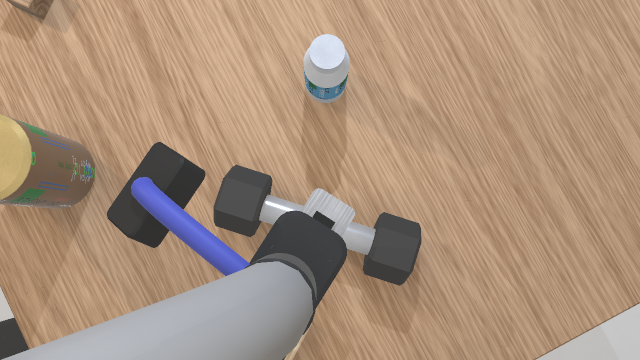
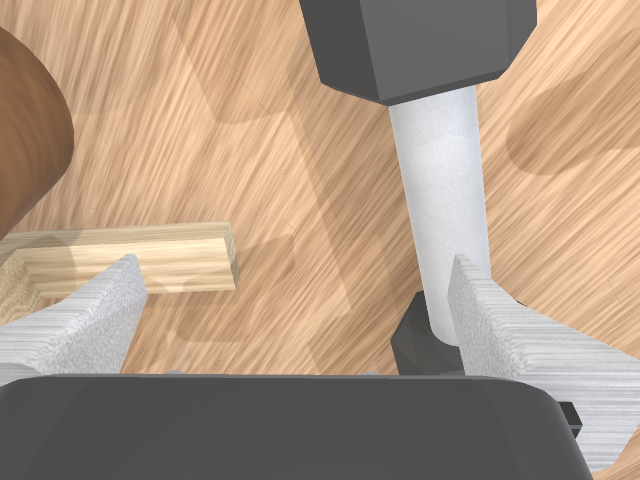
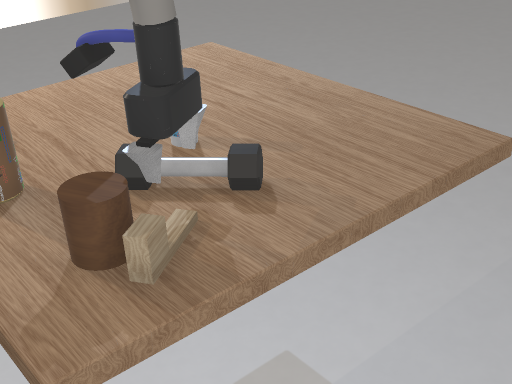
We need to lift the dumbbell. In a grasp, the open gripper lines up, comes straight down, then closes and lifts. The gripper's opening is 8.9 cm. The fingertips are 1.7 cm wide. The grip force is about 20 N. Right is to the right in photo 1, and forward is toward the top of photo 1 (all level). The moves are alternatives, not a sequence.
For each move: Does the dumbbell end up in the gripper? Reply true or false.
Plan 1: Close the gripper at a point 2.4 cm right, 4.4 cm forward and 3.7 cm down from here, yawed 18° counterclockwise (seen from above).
true
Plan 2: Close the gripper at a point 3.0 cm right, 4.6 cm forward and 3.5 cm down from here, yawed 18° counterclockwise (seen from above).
true
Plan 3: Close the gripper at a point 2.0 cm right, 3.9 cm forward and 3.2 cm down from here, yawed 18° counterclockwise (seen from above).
true
